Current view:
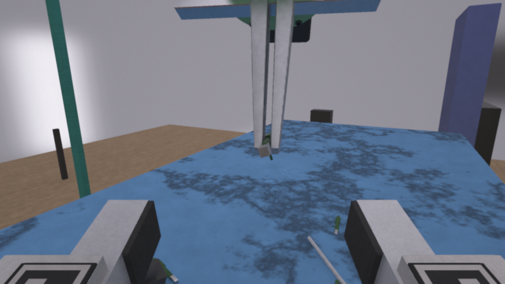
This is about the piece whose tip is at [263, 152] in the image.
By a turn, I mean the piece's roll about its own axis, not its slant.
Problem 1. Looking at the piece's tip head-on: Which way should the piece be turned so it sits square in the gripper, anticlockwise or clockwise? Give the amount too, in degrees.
clockwise, 18°
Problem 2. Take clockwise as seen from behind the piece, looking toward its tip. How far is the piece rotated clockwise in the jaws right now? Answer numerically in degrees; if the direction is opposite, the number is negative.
18
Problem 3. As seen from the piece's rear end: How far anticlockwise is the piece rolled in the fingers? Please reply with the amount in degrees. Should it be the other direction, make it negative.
-18
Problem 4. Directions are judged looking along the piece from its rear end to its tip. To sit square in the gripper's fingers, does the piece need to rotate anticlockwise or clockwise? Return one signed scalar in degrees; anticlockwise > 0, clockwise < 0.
18
